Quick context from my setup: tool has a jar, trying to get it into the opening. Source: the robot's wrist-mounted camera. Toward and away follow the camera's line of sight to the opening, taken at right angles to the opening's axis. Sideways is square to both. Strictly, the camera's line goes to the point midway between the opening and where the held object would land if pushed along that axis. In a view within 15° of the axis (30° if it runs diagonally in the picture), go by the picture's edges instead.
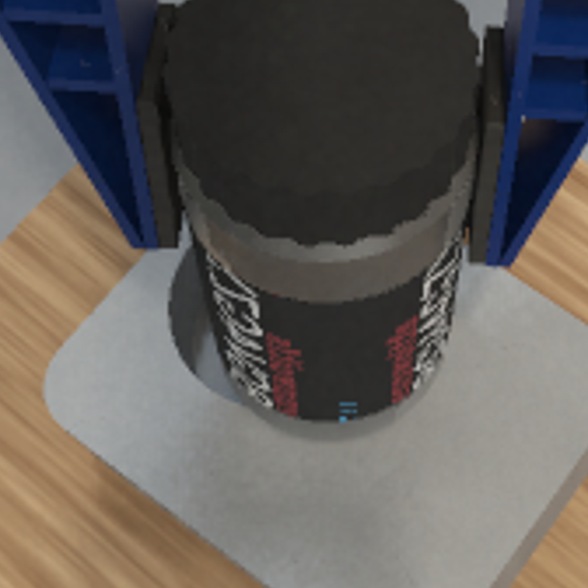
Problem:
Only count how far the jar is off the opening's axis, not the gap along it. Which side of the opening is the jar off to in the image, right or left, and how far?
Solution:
Right, 5.3 mm
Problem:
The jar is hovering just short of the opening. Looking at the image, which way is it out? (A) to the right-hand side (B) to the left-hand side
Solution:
A
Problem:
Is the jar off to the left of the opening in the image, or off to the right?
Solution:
It's off to the right.
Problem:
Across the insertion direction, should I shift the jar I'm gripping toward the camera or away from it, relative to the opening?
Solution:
I should shift it away from the camera.
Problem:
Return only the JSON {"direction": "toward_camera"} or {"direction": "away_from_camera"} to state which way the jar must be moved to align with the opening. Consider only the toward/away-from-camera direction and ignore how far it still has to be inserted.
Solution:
{"direction": "away_from_camera"}
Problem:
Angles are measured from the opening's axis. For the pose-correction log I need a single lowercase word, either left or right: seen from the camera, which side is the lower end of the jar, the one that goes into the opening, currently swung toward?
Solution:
left
